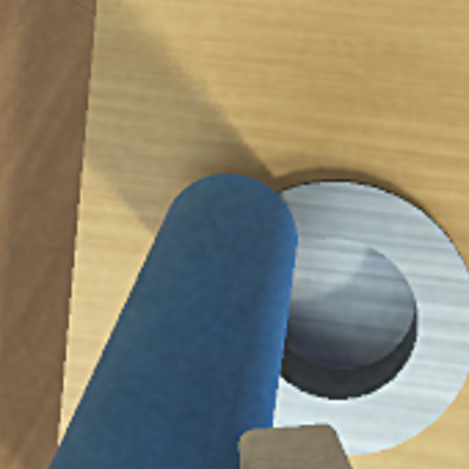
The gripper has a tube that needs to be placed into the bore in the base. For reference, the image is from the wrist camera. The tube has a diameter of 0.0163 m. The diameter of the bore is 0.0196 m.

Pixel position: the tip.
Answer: (229, 238)
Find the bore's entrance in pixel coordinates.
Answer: (335, 319)
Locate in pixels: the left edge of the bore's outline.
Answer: (254, 316)
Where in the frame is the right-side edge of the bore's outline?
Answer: (418, 322)
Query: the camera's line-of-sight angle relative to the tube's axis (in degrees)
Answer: 18 deg
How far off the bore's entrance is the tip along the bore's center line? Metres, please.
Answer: Hard to tell from nearly end-on: roughly 0.0000 to 0.0140 m. A side view would settle it.
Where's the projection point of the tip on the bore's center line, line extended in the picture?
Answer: (335, 322)
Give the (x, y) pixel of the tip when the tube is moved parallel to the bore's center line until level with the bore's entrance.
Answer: (230, 237)
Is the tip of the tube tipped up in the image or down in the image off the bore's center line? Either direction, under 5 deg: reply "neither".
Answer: up
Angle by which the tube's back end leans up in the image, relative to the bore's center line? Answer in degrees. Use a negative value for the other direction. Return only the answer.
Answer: -9
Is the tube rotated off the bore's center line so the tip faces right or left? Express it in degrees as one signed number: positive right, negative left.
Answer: -1
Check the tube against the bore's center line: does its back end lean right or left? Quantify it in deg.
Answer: right, 1 deg
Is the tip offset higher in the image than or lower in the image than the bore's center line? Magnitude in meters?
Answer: higher, 0.0096 m
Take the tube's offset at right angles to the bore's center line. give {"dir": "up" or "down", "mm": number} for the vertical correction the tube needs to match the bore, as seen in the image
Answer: {"dir": "down", "mm": 9.6}
